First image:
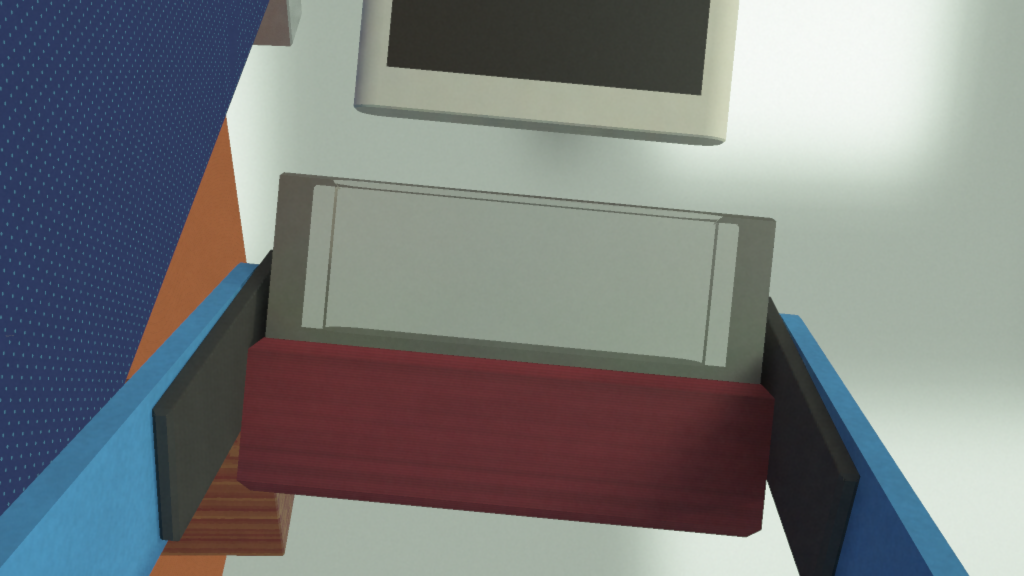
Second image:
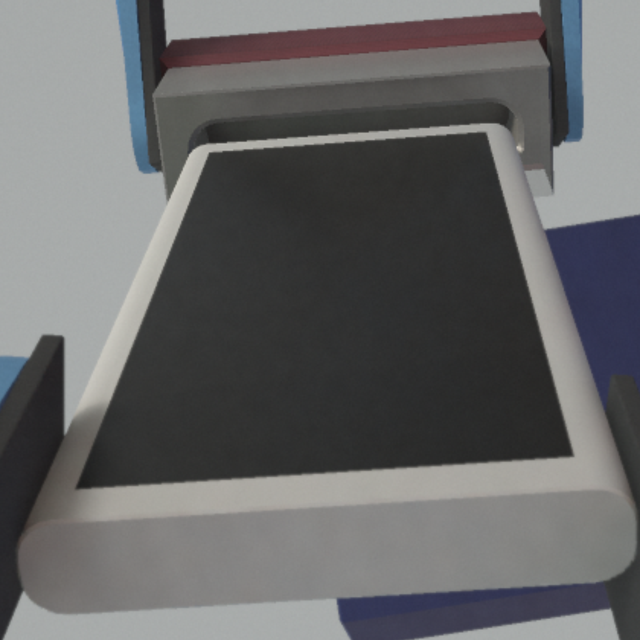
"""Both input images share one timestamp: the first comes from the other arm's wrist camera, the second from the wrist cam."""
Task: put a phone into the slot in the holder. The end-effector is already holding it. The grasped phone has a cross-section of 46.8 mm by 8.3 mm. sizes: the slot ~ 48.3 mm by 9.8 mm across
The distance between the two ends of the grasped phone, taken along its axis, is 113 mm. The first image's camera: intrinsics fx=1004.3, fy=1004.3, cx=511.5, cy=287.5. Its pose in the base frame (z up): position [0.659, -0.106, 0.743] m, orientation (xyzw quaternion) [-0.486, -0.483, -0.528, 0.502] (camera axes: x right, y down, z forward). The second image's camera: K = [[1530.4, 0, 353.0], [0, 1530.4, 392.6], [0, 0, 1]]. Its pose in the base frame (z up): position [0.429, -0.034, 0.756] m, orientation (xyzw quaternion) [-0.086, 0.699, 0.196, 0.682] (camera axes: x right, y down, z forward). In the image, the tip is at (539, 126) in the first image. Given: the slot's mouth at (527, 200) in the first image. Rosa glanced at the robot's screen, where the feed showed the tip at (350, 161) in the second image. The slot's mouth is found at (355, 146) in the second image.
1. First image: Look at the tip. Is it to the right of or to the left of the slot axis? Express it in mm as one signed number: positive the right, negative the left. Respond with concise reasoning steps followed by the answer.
Tip at (539, 126), slot at (527, 200)
Gap along the axis ≈ 9.3 mm
Pushed straight in, it lands at (532, 200)
Its miss has a component of 4.9 px to the right
Scale that way ≈ 7.92 px/mm
Offset = 4.9 / 7.92 = 0.6 mm
=> 0.6

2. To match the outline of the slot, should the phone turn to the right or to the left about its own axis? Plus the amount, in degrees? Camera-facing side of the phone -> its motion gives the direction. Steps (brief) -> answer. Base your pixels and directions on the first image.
Across its tip, its midline runs from (355, 109) to (723, 143)
Matched to the slot, that would run from (355, 109) to (723, 143)
So it's rolled about 0°
=> 0 degrees

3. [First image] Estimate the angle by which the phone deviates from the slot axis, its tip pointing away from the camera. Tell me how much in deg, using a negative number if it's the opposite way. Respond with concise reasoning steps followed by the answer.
Tip at (539, 126)
10 mm back along its center line: (546, 47)
If it were straight, that would be at (546, 47)
The difference has a component of 0.0 px nearer to the camera
At about 1.73 px/mm, that's 0.0 / 1.73 = 0.0 mm
Its tail end leans asin(0.0 / 10) = 0° that way
=> 0

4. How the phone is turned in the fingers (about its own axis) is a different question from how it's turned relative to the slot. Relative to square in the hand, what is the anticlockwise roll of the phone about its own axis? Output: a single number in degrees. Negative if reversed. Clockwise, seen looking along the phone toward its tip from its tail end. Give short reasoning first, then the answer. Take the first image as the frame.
Across its tip, its midline runs from (355, 109) to (723, 143)
Square in the fingers, that would run from (361, 114) to (727, 140)
So it's rolled about 9° anticlockwise
=> 9
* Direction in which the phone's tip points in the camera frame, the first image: [-0.09, 1.00, 0.02]
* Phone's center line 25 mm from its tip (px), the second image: (347, 212)
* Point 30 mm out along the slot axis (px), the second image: (352, 204)
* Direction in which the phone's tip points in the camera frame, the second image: [0.01, -0.40, 0.92]
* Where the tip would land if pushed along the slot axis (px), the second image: (351, 145)
